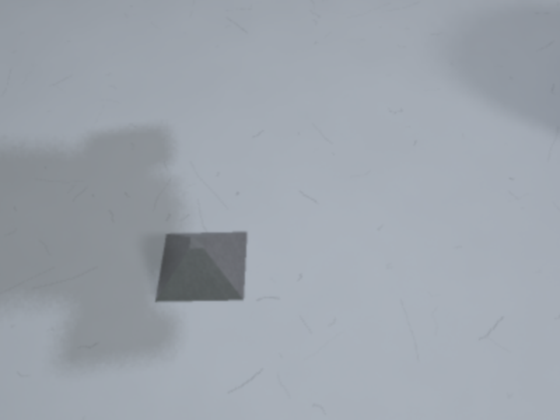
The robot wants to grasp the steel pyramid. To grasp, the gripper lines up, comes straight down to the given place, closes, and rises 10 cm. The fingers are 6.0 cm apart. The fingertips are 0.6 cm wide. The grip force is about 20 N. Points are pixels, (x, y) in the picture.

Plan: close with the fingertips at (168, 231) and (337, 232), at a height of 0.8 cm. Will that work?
No
